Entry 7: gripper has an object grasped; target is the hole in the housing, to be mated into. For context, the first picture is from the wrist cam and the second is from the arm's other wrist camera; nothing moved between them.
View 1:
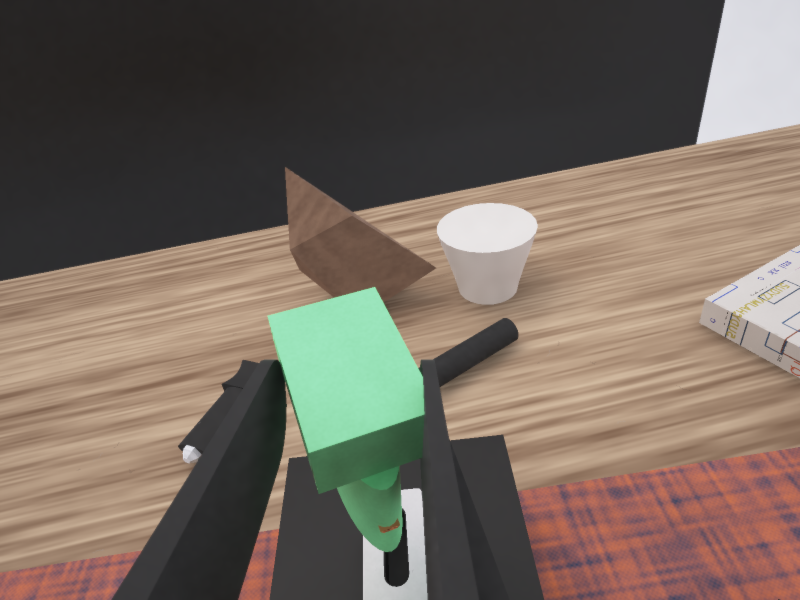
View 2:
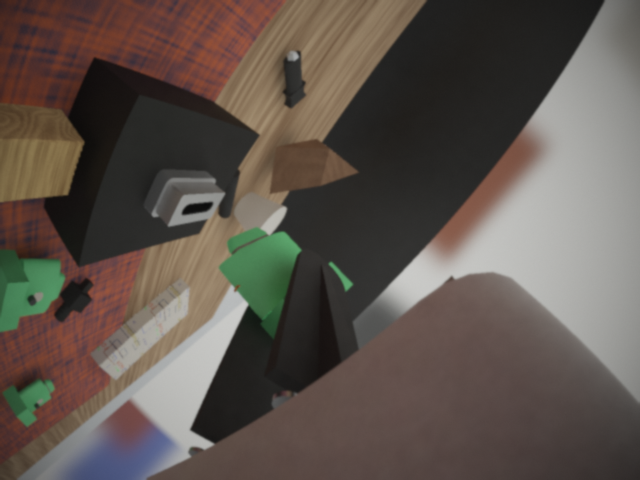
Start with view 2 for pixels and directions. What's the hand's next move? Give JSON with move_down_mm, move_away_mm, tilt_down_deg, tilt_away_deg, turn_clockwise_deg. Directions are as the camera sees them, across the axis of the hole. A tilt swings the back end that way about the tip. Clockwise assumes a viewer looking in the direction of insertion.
{"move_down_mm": 4.4, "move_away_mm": 2.1, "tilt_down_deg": -7, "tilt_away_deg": 4, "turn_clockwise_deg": 18}
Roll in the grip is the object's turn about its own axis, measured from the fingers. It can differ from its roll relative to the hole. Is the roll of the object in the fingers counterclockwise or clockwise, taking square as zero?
Counterclockwise
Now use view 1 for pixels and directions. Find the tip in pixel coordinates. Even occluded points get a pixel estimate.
(363, 487)
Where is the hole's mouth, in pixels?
(395, 543)
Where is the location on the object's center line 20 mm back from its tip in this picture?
(357, 440)
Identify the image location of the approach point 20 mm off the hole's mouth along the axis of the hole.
(386, 499)
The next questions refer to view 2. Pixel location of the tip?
(242, 235)
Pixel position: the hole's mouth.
(198, 208)
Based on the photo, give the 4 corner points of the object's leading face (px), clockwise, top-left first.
(229, 237), (258, 225), (255, 232), (225, 245)
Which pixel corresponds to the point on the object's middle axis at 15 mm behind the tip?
(264, 260)
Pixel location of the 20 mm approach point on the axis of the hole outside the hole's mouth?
(227, 235)
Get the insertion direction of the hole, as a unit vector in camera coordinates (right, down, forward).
[-0.77, -0.63, 0.08]
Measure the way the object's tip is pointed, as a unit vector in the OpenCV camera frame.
[-0.69, -0.71, 0.17]
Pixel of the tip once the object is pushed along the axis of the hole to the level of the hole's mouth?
(203, 199)
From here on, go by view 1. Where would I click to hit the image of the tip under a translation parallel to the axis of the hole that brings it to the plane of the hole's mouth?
(377, 545)
